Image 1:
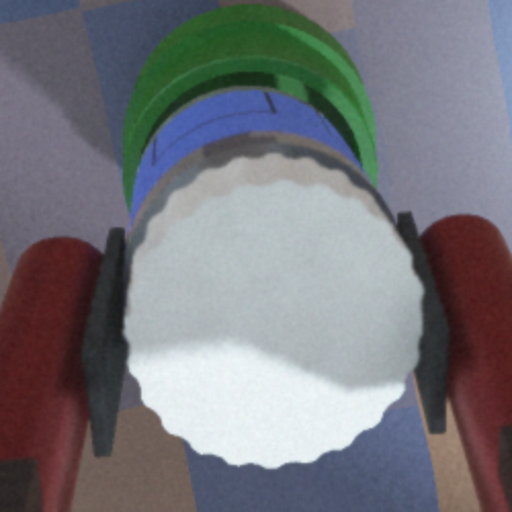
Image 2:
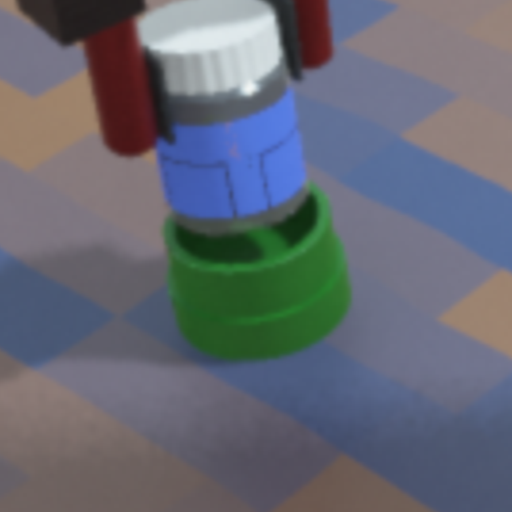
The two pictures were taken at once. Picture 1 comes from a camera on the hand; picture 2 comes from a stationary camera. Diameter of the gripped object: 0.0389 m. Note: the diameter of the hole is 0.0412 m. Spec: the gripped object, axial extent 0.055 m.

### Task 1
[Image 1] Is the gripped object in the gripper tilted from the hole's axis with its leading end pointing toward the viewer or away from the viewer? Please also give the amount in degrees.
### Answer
away, 7°

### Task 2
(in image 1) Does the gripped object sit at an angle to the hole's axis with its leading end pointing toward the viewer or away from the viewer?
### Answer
away

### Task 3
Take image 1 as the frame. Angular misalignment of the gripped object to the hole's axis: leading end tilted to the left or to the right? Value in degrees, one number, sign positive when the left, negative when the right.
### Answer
4

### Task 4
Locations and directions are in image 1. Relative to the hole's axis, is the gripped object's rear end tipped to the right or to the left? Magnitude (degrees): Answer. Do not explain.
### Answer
right, 4°

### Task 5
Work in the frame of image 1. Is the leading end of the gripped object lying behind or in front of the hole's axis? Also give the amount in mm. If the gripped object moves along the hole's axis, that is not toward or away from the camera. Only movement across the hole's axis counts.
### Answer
in front, 0.2 mm

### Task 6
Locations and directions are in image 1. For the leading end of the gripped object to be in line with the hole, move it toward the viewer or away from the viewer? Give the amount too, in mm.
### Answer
away, 0.2 mm

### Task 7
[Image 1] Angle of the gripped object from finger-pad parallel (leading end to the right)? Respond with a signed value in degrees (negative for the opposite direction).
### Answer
-4
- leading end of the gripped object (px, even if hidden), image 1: (245,190)
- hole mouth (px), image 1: (251,178)
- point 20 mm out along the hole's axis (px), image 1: (252,228)
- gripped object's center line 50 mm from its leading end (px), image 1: (274,310)
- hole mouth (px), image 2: (246,218)
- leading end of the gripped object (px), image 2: (239,203)
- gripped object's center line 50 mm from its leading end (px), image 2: (207,38)
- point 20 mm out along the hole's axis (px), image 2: (234,160)
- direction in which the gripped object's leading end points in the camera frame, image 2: [0.07, 0.84, 0.53]
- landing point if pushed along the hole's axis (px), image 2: (242,220)
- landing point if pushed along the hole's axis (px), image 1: (245,177)
